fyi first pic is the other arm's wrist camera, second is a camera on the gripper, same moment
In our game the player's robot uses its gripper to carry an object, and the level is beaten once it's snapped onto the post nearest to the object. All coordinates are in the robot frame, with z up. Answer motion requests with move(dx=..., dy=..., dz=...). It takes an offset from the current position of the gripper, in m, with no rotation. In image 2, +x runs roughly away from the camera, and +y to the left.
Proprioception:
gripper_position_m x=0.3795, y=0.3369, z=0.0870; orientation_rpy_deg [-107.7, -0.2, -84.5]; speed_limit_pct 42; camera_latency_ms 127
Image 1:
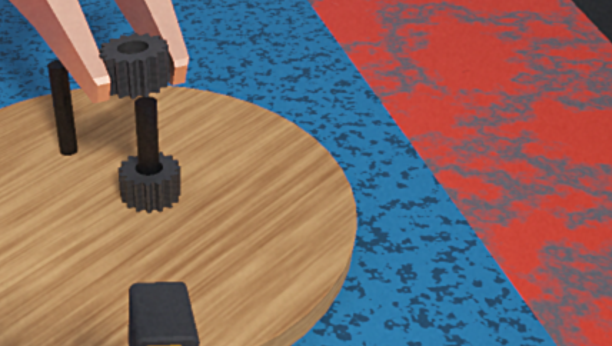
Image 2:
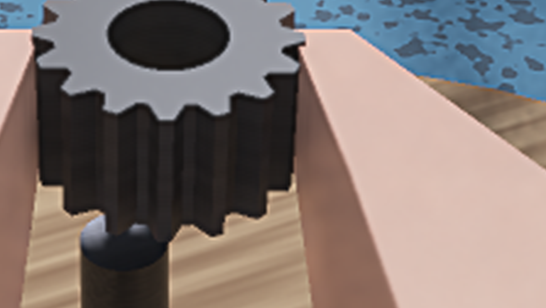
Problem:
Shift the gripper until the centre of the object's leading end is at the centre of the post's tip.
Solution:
move(dx=-0.0020, dy=0.0040, dz=-0.0097)
